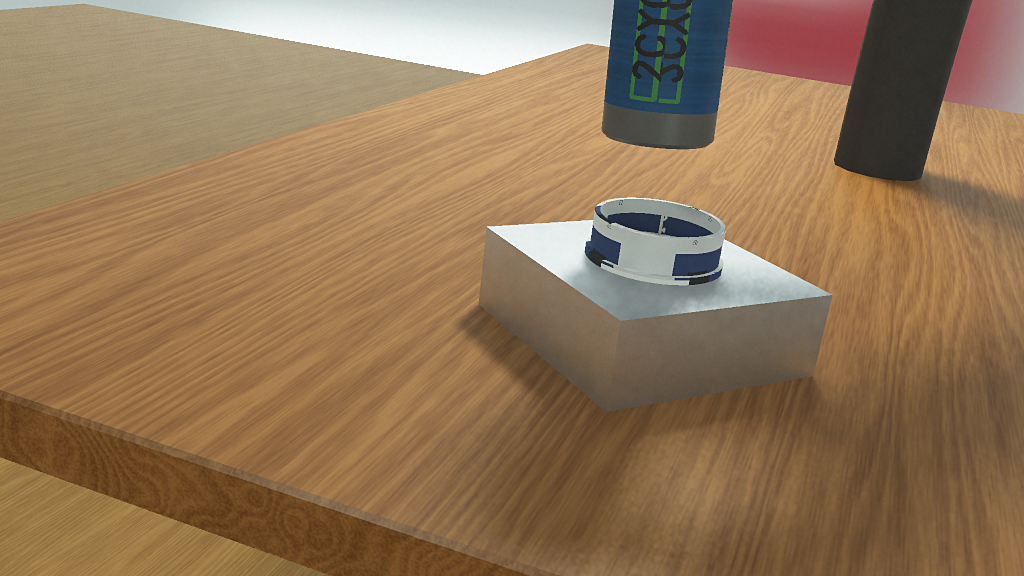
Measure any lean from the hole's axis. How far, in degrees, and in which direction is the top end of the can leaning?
2.6° to the left
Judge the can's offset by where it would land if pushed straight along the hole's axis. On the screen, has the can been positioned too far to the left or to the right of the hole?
It has been positioned too far to the left.
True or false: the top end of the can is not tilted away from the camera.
False
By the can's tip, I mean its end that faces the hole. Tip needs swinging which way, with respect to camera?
Away from the camera.
